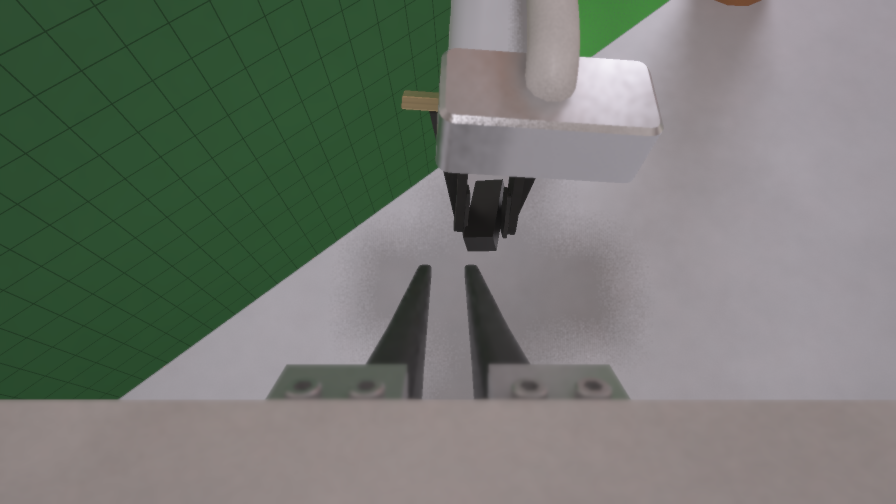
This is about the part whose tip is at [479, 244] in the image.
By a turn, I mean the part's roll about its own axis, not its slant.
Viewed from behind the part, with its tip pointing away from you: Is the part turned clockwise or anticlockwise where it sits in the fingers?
clockwise
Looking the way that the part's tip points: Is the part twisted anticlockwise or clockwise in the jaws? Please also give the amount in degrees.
clockwise, 18°
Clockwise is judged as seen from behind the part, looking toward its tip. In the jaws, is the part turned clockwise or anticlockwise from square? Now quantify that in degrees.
clockwise, 18°
